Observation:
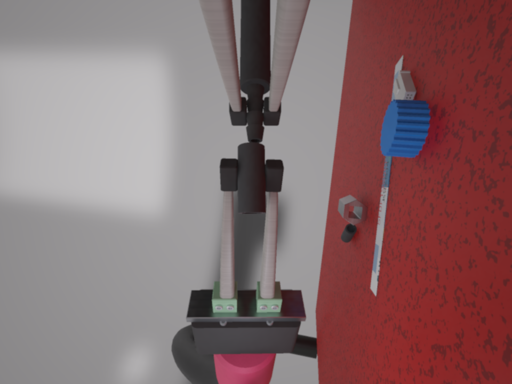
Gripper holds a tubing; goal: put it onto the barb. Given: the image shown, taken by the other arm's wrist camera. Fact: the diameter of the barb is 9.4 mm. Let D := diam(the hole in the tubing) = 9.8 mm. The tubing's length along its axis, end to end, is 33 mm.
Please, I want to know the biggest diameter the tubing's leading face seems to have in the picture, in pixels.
27
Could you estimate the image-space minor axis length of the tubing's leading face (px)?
9
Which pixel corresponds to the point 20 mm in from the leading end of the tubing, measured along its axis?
(251, 185)
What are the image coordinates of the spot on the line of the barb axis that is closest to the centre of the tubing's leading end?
(255, 146)
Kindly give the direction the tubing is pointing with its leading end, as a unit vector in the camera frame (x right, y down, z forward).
[-0.01, -0.99, 0.15]
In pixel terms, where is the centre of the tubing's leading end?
(251, 146)
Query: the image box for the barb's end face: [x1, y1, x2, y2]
[247, 138, 262, 143]
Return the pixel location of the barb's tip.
(255, 140)
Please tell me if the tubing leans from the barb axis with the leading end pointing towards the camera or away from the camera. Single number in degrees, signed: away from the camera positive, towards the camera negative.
-1
